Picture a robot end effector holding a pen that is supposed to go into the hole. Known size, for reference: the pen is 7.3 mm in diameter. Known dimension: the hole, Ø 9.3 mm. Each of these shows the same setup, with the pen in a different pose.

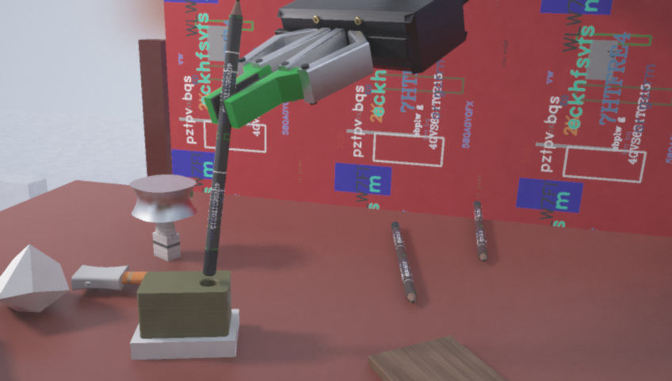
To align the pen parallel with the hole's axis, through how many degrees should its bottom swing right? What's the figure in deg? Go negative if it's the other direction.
7.5
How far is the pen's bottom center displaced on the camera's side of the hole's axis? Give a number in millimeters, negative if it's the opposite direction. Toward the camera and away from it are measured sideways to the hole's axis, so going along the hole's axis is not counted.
0
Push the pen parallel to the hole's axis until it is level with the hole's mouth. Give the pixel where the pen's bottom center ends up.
(209, 282)
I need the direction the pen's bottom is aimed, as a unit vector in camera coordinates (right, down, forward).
[-0.13, 0.98, 0.15]
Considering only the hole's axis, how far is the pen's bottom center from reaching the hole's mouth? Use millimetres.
5 mm

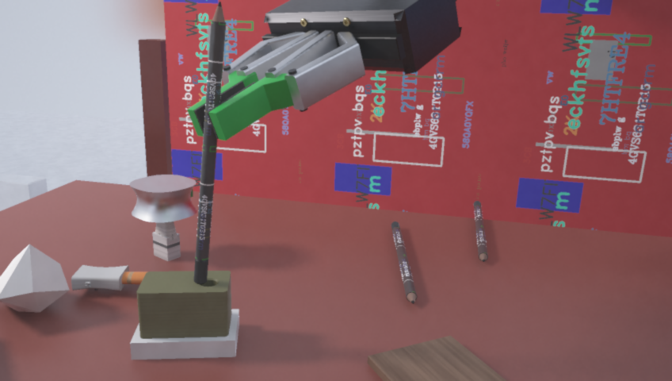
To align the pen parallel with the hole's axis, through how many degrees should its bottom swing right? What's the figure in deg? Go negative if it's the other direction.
5.6
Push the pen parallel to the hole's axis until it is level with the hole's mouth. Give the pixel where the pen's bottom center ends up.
(200, 282)
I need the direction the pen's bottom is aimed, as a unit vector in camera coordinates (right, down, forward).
[-0.13, 0.95, 0.30]
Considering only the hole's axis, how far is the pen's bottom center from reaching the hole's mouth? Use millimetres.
0 mm

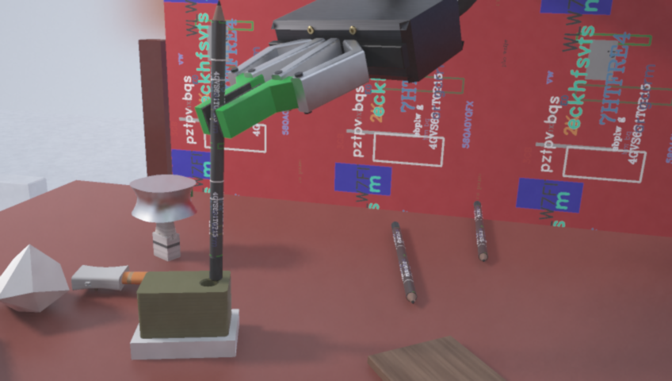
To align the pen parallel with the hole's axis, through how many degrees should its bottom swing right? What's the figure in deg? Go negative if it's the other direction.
2.2
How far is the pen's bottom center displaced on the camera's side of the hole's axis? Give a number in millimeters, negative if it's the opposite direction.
-3
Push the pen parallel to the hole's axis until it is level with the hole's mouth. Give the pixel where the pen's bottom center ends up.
(215, 279)
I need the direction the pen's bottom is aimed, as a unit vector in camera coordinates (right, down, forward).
[-0.07, 0.96, 0.29]
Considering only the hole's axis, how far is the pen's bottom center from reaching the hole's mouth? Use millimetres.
0 mm
